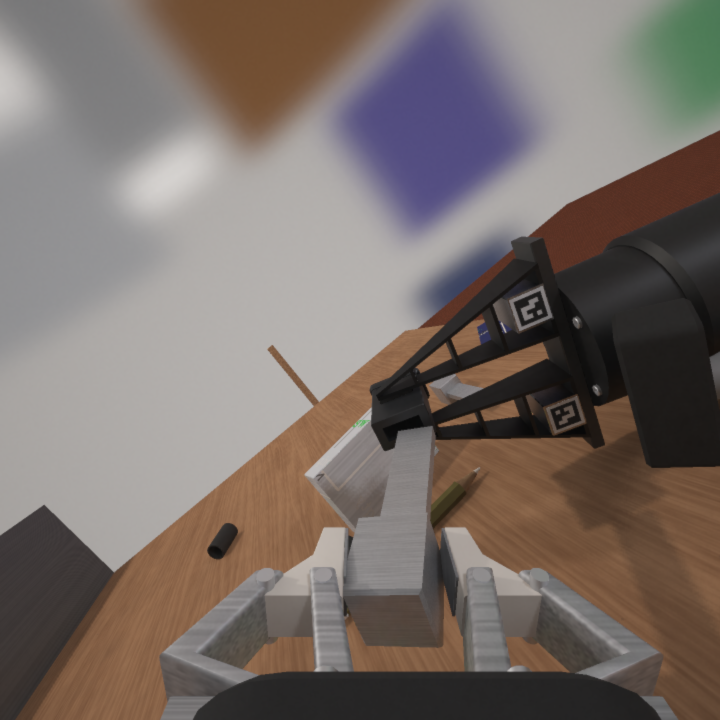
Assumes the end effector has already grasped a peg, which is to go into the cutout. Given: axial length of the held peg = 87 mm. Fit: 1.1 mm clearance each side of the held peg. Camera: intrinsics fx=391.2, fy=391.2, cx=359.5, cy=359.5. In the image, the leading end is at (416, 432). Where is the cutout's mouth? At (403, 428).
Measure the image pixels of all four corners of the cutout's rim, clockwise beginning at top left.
(382, 428), (418, 414), (425, 428), (389, 441)

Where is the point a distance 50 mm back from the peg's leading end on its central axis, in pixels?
(405, 514)

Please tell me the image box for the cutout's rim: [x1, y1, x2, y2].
[382, 414, 425, 441]

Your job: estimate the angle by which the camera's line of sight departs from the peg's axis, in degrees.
35°

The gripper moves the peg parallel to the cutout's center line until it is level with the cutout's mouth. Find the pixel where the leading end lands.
(416, 429)

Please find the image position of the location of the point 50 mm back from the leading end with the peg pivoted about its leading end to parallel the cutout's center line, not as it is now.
(430, 507)

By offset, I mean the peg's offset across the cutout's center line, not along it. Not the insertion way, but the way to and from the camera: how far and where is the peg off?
1 mm too far from the camera

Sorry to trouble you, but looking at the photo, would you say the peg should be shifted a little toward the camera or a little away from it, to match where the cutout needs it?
toward

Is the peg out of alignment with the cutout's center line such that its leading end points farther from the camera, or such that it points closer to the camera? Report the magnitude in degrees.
Closer, 3°

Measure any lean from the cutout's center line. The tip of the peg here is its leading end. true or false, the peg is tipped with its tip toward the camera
true

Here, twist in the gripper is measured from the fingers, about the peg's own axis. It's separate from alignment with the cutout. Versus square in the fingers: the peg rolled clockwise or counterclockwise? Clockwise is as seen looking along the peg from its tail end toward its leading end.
Counterclockwise

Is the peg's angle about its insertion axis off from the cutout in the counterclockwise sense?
No.

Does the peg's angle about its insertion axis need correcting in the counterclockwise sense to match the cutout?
Yes.

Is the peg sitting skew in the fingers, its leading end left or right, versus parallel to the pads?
Right

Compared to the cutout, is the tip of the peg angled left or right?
Right.

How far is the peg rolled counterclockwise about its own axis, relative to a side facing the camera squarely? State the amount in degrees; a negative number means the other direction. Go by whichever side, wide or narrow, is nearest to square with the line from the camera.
21
